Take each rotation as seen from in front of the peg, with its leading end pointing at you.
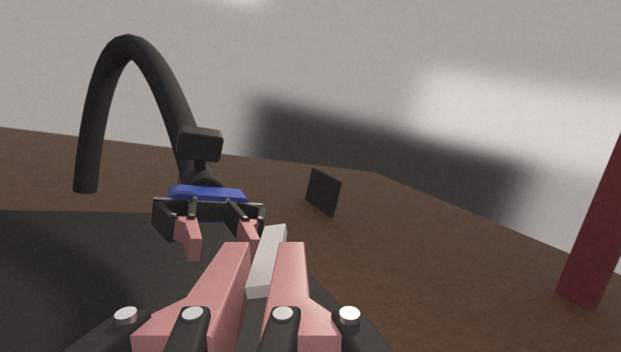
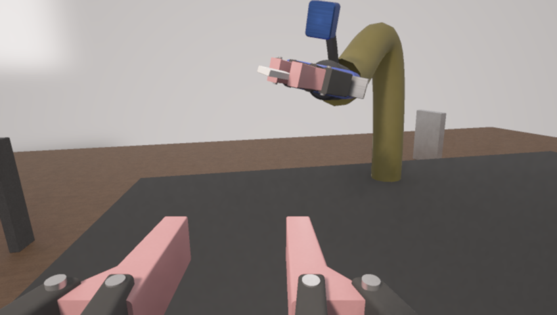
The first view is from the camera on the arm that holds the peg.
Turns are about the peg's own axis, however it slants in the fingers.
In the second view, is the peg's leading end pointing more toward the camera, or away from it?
Toward

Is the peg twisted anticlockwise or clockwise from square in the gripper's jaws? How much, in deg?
Clockwise, 8 degrees
